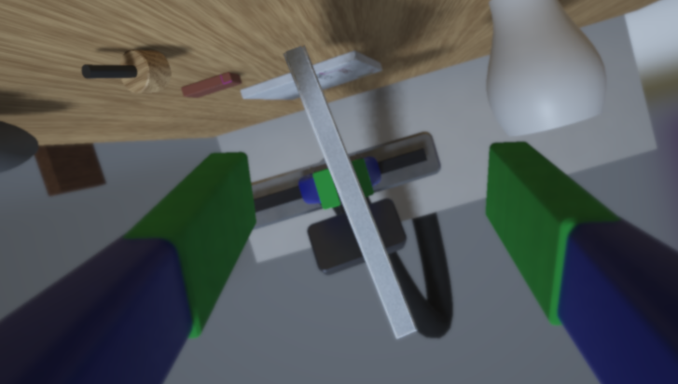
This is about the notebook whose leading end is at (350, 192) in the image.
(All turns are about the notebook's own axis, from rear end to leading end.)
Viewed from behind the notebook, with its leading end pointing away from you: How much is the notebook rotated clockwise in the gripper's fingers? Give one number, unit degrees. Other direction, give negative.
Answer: 5
